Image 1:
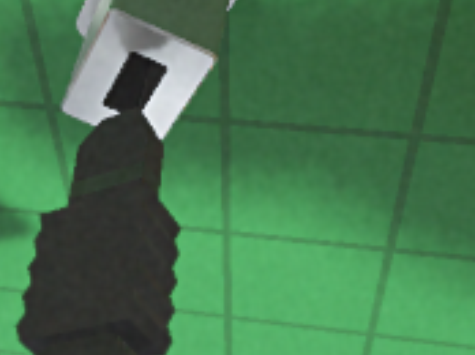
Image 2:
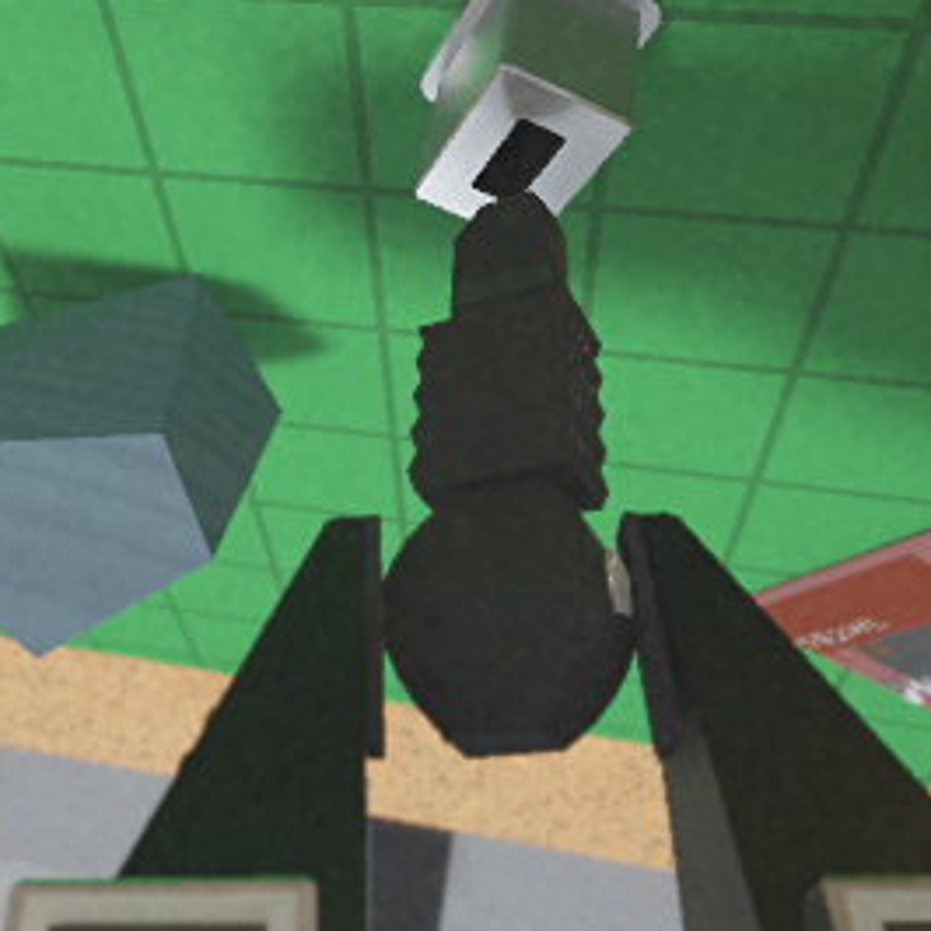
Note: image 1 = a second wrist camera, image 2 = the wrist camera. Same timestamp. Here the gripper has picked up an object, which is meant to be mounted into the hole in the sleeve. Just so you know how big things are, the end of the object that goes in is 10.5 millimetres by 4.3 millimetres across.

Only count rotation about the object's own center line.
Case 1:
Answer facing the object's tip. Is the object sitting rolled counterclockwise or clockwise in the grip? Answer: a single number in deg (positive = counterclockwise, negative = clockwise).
-27
